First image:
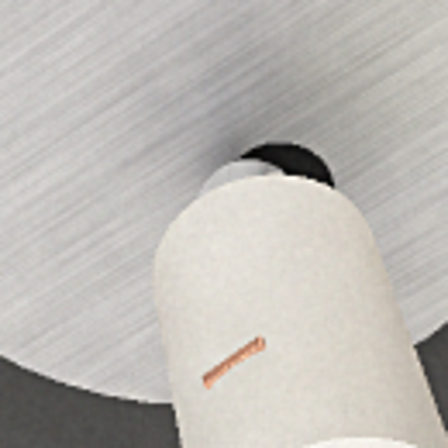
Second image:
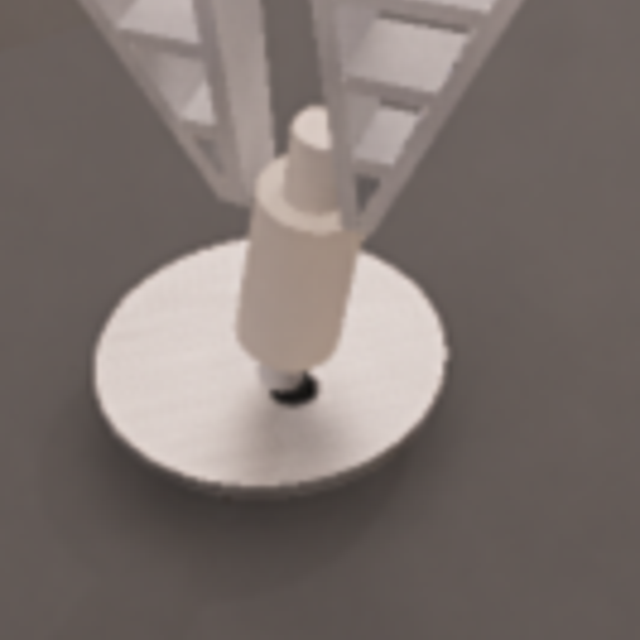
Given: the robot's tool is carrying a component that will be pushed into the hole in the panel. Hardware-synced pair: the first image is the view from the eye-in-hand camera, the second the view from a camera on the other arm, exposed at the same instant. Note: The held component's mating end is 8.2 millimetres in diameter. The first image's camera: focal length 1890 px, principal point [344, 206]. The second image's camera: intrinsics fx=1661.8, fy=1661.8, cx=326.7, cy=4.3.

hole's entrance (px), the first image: [280, 187]
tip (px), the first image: [245, 199]
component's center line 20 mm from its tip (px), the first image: [285, 343]
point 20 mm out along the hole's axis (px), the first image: [273, 332]
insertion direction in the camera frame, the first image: [0.00, -0.55, 0.83]
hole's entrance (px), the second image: [294, 388]
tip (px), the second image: [279, 373]
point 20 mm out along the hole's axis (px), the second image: [289, 299]
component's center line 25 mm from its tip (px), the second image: [299, 268]
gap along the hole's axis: 2.3 mm
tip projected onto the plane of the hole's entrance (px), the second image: [280, 383]
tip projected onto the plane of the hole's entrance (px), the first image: [246, 184]

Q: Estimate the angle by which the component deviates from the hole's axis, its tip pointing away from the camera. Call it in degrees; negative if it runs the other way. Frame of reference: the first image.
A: +1

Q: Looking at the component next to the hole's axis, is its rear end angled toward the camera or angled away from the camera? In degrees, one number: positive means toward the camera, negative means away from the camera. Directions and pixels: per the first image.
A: +1

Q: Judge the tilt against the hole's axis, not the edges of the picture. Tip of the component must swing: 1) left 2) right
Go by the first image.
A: 2
